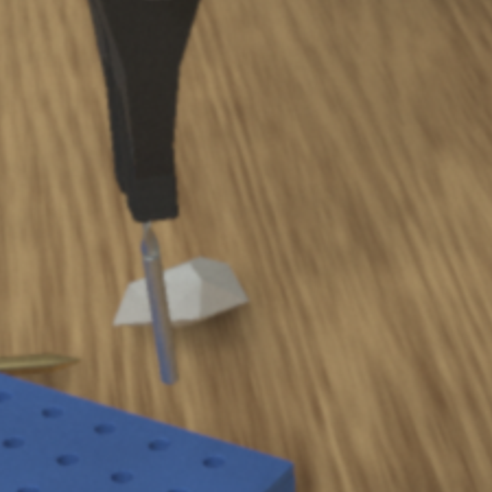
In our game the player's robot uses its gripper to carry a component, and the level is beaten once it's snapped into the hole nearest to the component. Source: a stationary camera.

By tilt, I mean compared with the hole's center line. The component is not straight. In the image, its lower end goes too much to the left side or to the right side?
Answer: right
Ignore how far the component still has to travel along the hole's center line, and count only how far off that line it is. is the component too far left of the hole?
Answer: no
